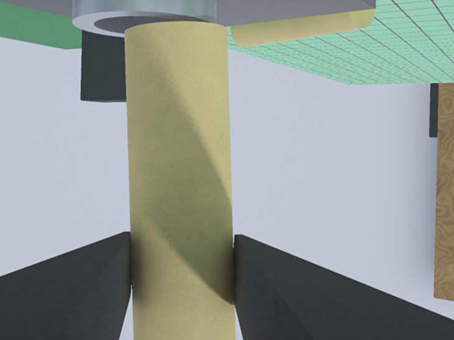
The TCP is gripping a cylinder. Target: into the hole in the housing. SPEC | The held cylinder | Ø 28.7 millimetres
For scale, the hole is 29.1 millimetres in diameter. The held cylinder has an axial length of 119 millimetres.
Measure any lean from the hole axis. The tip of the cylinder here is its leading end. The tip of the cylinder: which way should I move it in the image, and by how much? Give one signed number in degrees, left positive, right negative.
-3°
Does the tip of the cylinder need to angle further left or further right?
Further right
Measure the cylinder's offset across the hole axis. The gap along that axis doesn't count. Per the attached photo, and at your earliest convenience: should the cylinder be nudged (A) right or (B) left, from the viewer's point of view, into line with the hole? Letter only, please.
B
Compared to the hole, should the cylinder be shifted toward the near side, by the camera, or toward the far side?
Toward the far side, 5 mm.
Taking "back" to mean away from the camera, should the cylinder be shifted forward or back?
back
